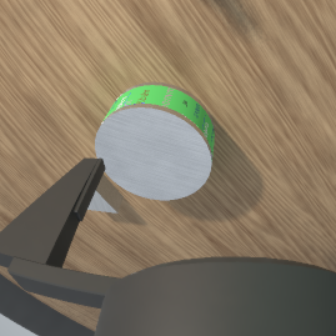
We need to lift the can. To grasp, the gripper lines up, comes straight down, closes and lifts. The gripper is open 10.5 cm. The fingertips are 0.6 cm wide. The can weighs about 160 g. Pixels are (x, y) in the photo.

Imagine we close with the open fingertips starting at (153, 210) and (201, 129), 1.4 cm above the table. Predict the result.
A finger hits the can on the way in.
